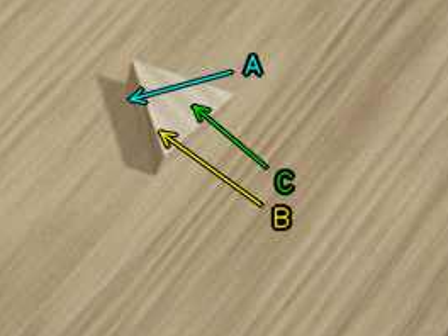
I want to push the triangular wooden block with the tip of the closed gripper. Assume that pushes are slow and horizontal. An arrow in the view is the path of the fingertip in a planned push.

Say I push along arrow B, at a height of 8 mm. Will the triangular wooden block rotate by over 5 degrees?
Yes
